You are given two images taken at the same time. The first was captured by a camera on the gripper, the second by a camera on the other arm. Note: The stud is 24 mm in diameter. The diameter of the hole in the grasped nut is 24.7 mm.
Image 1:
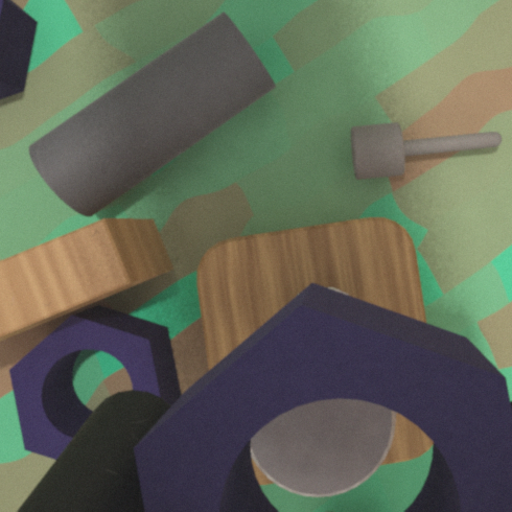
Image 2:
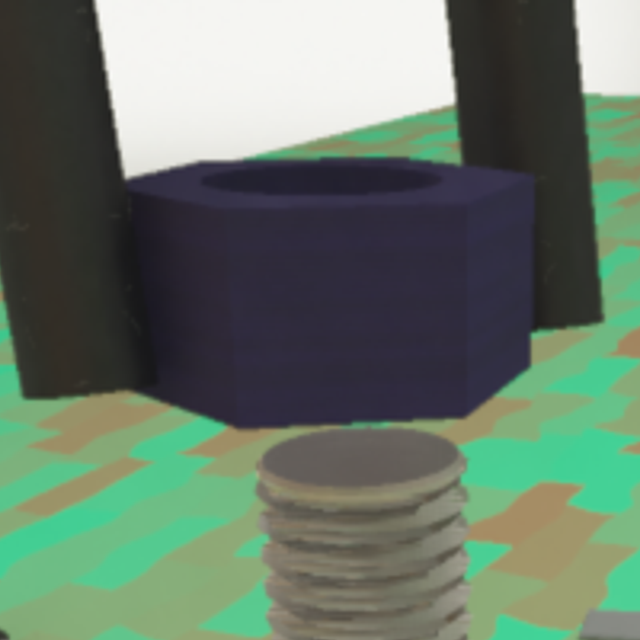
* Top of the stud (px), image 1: [319, 420]
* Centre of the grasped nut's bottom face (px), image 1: [341, 444]
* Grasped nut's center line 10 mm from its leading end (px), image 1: [341, 476]
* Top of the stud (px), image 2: [360, 455]
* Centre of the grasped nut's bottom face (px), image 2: [329, 378]
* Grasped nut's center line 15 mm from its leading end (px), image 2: [324, 234]
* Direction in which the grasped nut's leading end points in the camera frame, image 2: [-0.01, 0.91, 0.42]
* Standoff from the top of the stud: 9.0 mm
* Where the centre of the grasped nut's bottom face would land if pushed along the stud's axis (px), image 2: [334, 459]
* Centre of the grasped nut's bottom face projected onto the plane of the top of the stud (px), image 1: [340, 422]
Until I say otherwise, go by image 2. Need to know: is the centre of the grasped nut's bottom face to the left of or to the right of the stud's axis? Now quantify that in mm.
2.9 mm left
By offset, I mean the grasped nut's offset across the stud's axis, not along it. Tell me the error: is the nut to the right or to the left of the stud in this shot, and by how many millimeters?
To the left, 2.9 millimeters
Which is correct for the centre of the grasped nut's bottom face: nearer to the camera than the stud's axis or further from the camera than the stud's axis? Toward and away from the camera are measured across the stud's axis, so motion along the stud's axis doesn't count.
Nearer
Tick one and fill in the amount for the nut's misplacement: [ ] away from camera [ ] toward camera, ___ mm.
Toward camera, 1.2 mm
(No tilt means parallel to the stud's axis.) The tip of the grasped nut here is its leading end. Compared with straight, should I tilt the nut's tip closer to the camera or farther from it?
Farther from the camera.
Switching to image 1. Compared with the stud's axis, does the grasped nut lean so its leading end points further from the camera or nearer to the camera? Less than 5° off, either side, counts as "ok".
ok
